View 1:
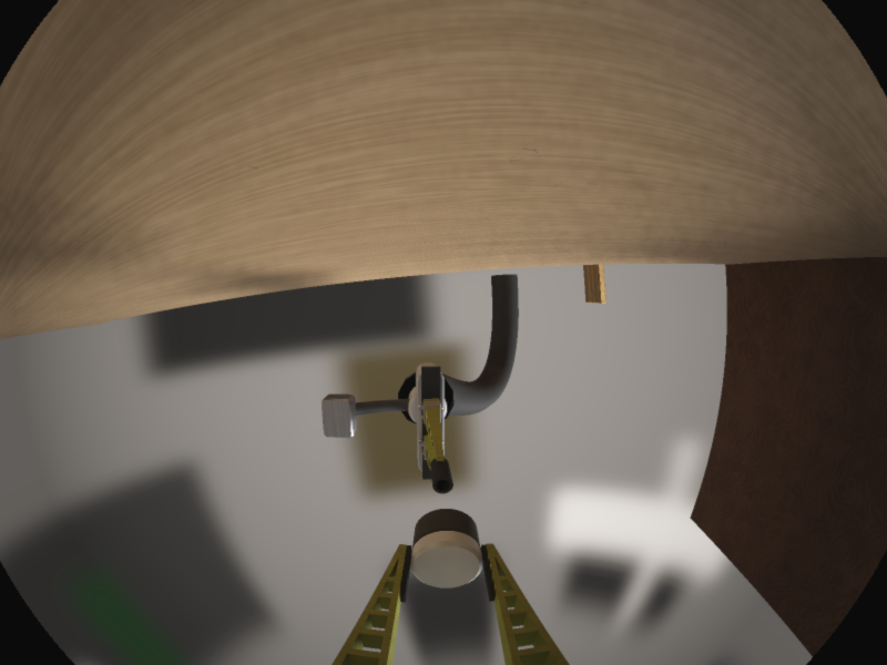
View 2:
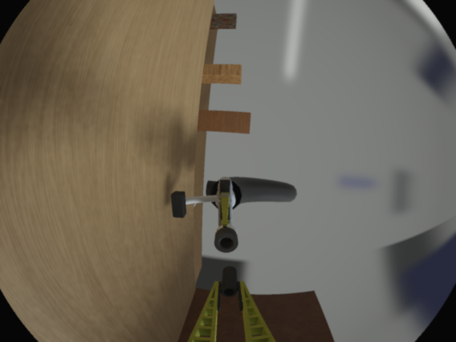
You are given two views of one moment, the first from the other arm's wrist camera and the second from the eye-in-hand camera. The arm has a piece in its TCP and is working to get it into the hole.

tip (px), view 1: (443, 485)
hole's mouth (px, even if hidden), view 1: (445, 532)
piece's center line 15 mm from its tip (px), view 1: (441, 473)
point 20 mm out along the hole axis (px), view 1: (445, 508)
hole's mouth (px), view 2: (226, 243)
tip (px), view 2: (229, 271)
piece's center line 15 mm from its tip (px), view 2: (229, 282)
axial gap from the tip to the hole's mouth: 50 mm
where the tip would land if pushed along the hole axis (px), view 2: (228, 242)
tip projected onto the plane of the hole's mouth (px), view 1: (443, 537)
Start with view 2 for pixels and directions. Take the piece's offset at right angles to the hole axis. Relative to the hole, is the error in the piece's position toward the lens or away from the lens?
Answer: Toward the lens
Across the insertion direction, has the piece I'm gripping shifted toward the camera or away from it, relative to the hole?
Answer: It has shifted toward the camera.
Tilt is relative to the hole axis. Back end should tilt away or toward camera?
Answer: away
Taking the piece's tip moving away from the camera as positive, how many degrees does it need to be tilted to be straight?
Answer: -4°
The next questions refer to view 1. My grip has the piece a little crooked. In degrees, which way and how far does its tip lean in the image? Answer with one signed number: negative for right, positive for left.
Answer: -4°
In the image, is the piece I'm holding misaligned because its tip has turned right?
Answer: Yes
